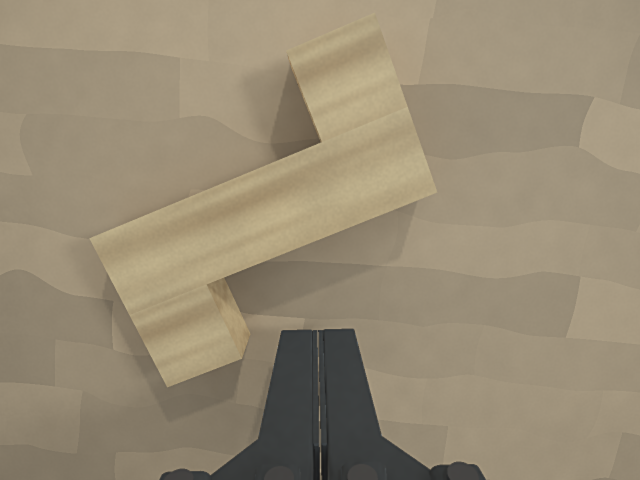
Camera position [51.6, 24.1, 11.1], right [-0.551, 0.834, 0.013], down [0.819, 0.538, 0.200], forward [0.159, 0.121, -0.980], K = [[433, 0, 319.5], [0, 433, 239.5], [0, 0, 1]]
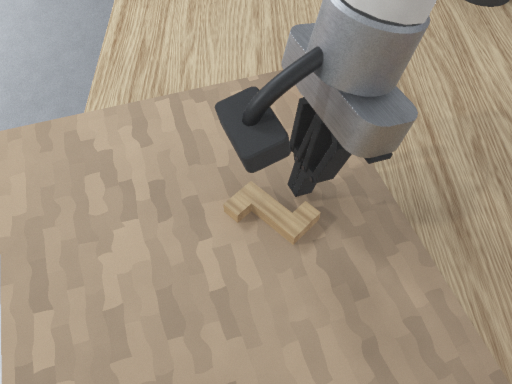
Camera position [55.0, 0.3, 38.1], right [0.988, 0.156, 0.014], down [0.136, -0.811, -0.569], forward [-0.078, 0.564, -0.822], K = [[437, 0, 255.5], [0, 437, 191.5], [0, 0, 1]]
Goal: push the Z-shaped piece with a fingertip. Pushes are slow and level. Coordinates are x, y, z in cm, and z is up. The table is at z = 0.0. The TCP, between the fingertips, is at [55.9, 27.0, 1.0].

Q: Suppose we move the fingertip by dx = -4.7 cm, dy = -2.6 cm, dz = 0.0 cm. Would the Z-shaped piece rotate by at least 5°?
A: Yes

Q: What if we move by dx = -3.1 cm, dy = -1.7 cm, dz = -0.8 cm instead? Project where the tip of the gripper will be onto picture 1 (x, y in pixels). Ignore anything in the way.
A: [330, 221]

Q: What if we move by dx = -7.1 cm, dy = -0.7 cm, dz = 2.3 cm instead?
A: [510, 90]
